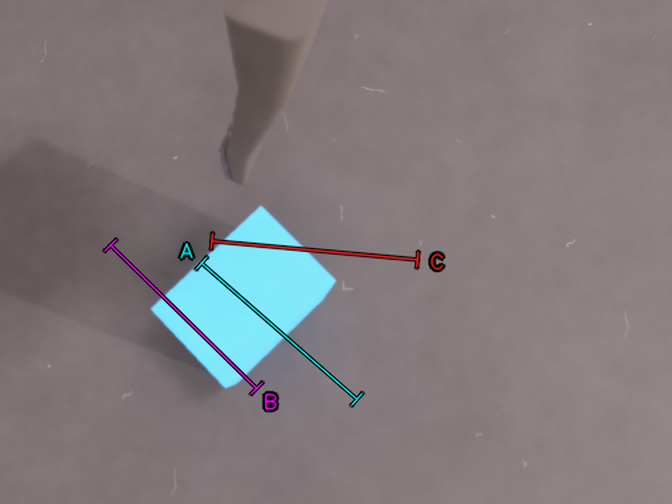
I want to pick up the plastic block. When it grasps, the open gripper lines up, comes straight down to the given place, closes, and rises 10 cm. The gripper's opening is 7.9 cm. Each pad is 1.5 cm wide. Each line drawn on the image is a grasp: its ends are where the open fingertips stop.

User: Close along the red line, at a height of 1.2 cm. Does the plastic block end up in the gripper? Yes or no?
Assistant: No
